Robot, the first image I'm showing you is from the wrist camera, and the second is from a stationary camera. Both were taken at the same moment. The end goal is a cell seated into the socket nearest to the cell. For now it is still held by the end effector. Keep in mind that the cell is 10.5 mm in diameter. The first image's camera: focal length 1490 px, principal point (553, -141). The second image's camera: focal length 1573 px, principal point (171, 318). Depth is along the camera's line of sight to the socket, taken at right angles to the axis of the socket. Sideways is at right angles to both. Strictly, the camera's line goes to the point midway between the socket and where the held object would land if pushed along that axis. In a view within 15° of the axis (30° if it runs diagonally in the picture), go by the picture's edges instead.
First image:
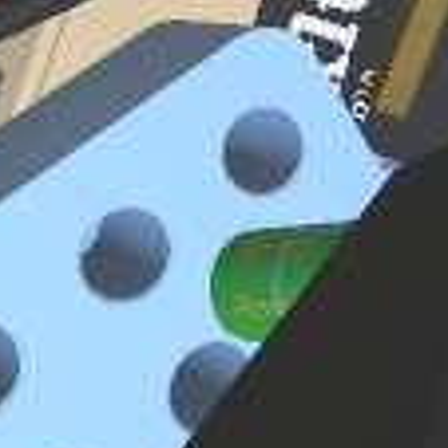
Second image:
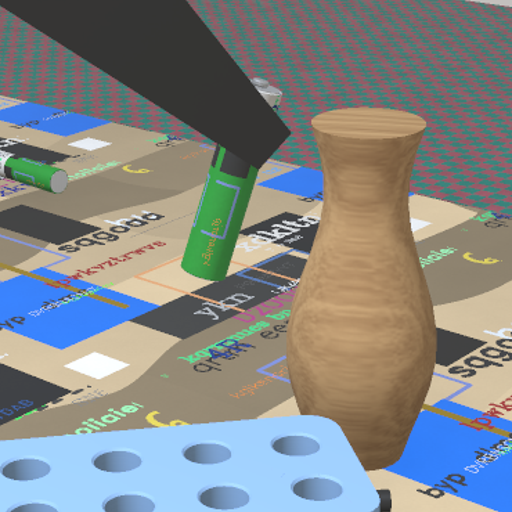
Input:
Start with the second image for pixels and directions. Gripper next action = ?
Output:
Tilt the cell's rear end 17 deg left and 4 deg closer to the camera, pivoting on its leading end. Shift the cell 1 mm right and 5 mm closer to the camera. Then push it straight in.
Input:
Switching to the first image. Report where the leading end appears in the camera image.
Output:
(252, 284)
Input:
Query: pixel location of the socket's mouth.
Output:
(127, 254)
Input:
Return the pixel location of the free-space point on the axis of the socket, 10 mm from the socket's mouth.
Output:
(157, 267)
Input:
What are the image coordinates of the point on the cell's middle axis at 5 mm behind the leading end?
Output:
(284, 283)
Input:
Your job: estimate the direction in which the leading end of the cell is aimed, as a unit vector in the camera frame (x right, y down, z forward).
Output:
[-0.74, 0.22, 0.63]
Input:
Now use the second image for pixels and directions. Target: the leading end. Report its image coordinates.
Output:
(202, 272)
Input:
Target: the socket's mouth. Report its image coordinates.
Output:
(207, 451)
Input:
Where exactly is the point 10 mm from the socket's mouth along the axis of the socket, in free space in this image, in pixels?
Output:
(207, 413)
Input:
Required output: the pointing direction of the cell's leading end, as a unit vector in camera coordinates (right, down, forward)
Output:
[-0.27, 0.91, 0.32]
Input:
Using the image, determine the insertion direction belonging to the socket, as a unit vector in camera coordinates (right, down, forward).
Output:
[0.02, 0.92, 0.39]
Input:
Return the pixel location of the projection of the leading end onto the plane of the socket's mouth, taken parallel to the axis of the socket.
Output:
(204, 442)
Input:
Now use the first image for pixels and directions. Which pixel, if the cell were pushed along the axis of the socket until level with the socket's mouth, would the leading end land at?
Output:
(107, 223)
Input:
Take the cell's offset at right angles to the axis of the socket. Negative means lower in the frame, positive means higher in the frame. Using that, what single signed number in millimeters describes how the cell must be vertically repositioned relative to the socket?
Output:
-2 mm
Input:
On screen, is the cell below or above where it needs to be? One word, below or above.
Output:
above
